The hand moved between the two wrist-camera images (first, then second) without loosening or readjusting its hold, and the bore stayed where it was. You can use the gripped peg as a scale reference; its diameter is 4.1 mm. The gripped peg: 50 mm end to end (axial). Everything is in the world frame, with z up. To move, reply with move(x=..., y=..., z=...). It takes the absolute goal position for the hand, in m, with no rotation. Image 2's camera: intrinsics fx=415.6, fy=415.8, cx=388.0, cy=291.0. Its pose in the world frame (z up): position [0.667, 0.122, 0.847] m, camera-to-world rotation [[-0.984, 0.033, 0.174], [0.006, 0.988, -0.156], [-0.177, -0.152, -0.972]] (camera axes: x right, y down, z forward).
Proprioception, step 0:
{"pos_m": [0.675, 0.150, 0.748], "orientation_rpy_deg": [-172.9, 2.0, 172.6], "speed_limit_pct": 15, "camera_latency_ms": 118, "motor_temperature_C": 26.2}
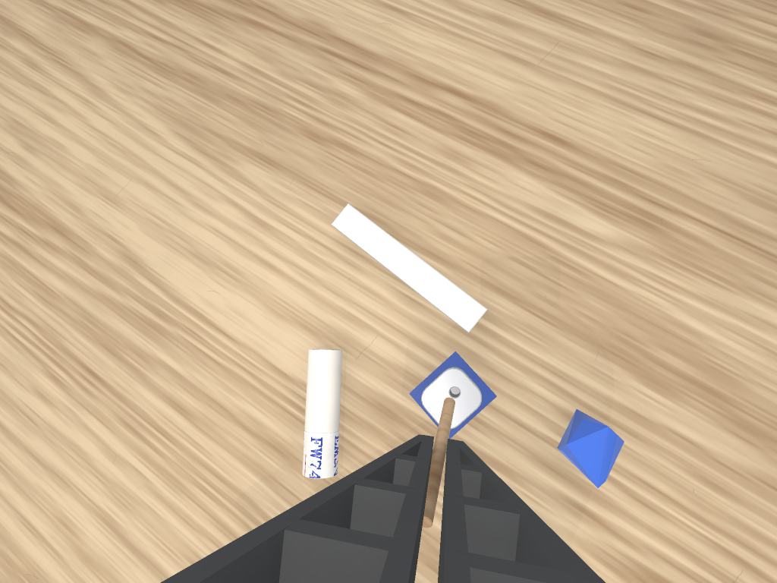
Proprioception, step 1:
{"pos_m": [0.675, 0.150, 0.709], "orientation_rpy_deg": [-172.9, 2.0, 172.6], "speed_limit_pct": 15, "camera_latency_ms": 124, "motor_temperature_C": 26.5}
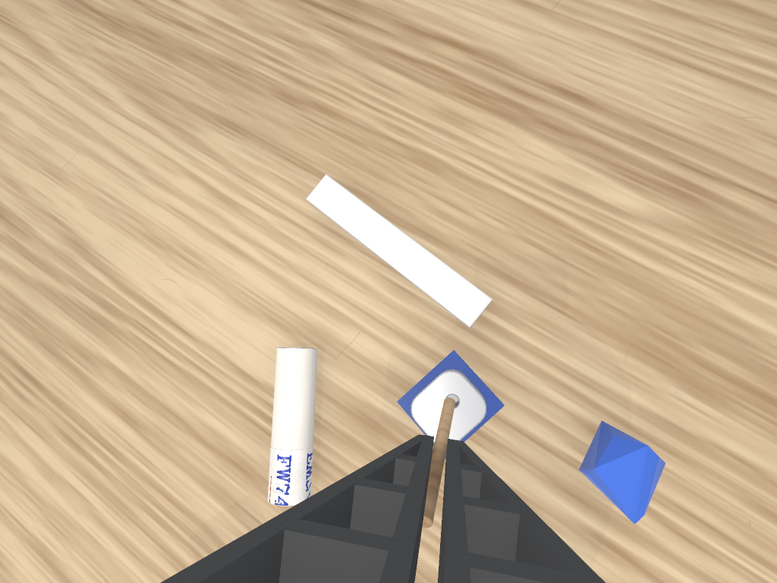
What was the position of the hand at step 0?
[0.675, 0.150, 0.748]
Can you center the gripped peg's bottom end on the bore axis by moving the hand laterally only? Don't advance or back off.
move(x=0.674, y=0.150, z=0.709)
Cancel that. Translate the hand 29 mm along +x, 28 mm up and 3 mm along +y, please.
move(x=0.704, y=0.153, z=0.737)
